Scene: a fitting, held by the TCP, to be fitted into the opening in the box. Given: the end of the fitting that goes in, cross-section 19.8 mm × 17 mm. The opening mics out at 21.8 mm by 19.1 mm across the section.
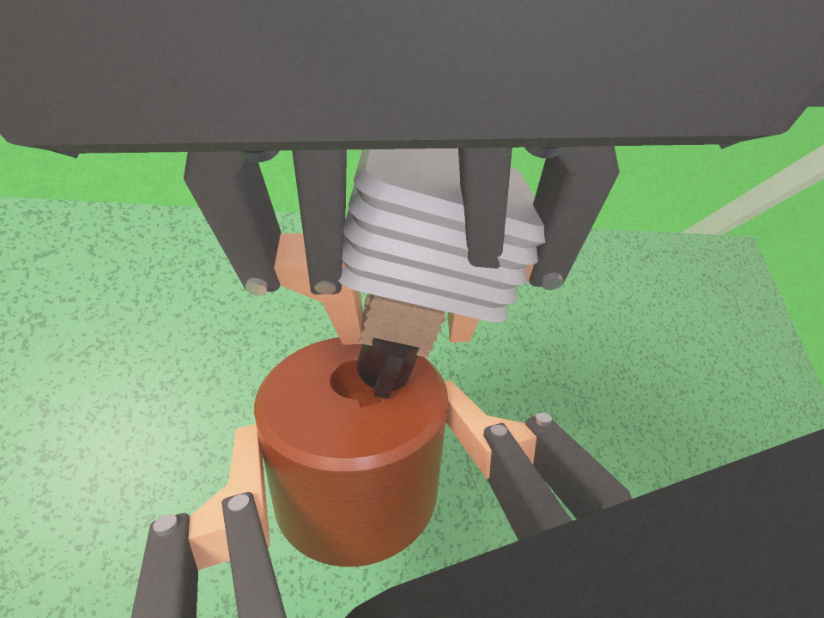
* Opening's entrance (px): x=360, y=377
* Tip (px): x=382, y=371
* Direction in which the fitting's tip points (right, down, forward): [-0.28, 0.76, 0.59]
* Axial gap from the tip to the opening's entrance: 2 mm
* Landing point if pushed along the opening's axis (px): x=382, y=377
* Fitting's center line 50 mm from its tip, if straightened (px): x=384, y=217
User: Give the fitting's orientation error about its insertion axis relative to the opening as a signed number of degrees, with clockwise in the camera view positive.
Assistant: 19.5°
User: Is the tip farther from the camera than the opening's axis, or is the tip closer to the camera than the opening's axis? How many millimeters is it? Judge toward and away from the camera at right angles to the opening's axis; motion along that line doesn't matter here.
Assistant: 0 mm
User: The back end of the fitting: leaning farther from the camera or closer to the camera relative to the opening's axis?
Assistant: Closer
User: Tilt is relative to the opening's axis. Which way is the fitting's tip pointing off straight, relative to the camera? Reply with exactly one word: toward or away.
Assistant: away
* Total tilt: 15.3°
